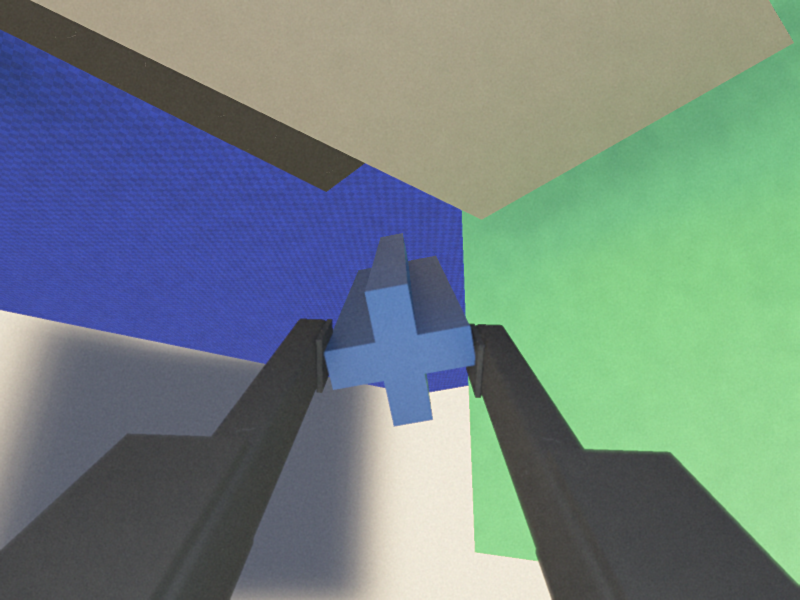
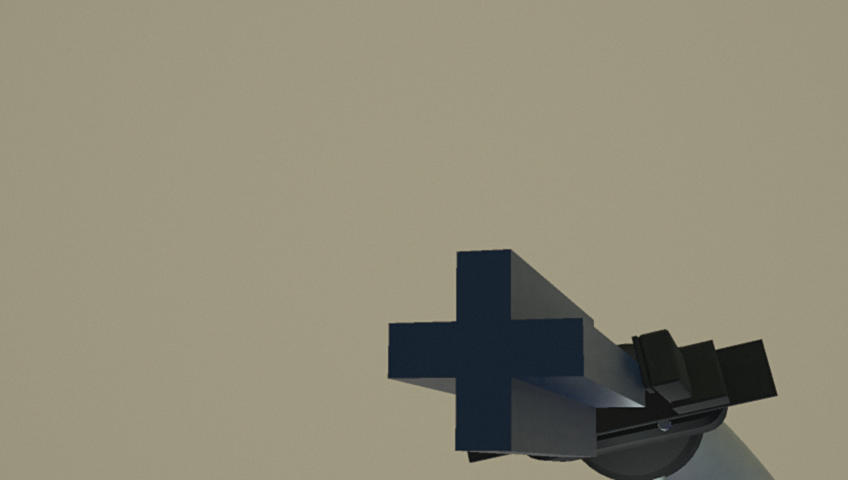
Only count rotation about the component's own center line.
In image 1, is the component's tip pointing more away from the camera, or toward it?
Away
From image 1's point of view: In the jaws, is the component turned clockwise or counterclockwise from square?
Counterclockwise
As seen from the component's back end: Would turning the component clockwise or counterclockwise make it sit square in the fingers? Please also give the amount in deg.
12.4° clockwise
